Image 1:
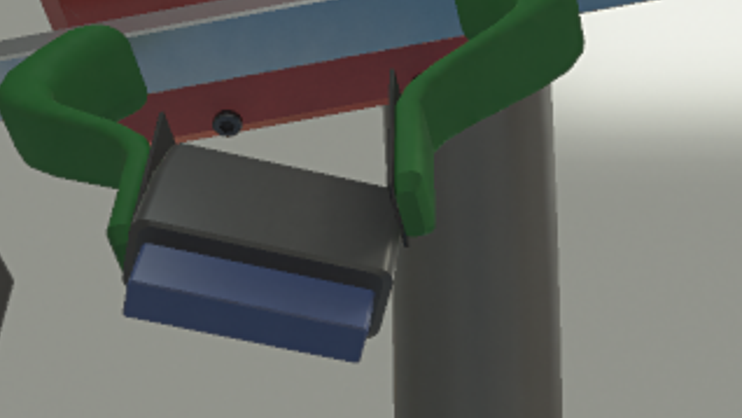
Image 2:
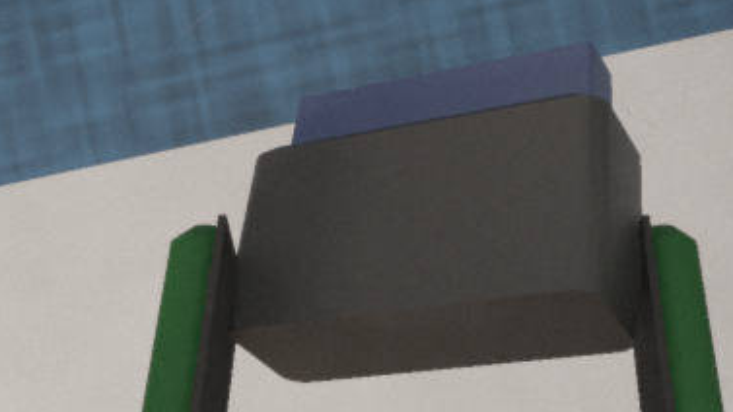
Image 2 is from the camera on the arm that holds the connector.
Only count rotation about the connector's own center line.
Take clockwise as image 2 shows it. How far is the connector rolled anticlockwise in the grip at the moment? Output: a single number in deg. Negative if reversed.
+25

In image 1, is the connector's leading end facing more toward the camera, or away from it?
toward

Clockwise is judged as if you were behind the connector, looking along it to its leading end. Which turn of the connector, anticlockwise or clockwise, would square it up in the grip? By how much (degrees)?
25° clockwise
